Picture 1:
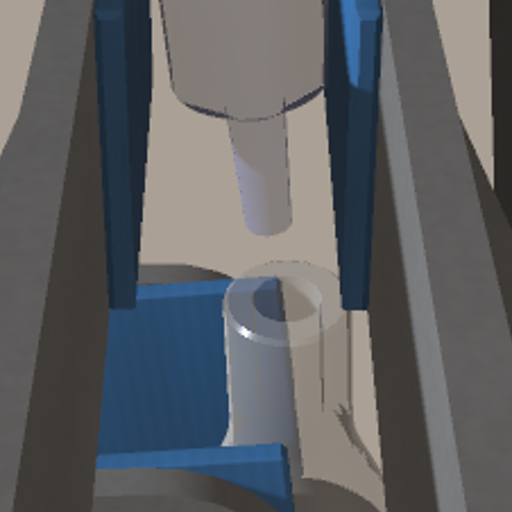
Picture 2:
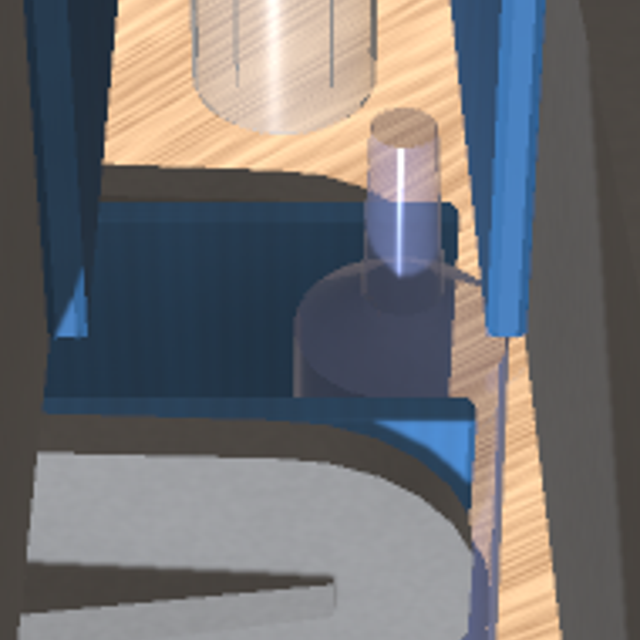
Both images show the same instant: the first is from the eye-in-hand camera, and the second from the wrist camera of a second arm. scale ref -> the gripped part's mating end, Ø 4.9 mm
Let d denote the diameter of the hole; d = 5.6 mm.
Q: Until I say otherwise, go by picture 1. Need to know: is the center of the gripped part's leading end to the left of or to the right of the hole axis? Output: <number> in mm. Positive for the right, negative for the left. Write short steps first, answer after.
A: Leading end at [268, 221], hole at [287, 298]
Gap along the axis ≈ 2.5 mm
Pushed straight in, it lands at [269, 245]
Its miss has a component of 15.5 px to the left
Scale that way ≈ 12.09 px/mm
Offset = 15.5 / 12.09 = 1.3 mm
Answer: -1.3

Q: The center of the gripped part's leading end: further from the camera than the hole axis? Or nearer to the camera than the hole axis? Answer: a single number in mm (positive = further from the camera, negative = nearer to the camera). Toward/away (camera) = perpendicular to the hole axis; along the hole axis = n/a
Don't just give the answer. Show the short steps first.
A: Picture 1: leading end at [268, 221], hole at [287, 298]
Picture 2: leading end at [404, 127], hole at [284, 79]
Let g be the gap along the axis, d the offset away from picture 1's camera, and s the offset to the right in picture 1
s ≈ -1.3 mm
In picture 1 it looks 6.4 mm out along the axis: 0.76 g + 0.65 d = 6.4
In picture 2 it looks 6.8 mm across the axis (right is positive): 1.0 d = 6.8
Solving: g = 2.6 mm, d = 6.8 mm
Answer: +6.8

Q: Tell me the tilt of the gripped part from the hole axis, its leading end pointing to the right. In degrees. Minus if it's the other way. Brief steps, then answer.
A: Leading end at [268, 221]
20 mm back along its center line: [245, 18]
If it were straight, that would be at [260, 18]
The difference has a component of 15.3 px to the left
At about 12.84 px/mm, that's 15.3 / 12.84 = 1.2 mm
Its tail end leans asin(1.2 / 20) = 3° that way, so its leading end points to the right
Answer: +3
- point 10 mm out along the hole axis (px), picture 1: [283, 200]
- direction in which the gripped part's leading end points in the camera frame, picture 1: [0.12, 0.86, 0.49]
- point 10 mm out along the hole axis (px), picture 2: [285, 210]
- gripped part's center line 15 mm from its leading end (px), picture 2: [401, 328]
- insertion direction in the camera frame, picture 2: [-0.02, -0.83, -0.56]
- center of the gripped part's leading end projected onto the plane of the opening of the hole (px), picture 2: [405, 93]

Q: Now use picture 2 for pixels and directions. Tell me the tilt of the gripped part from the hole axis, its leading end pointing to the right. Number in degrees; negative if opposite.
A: -1
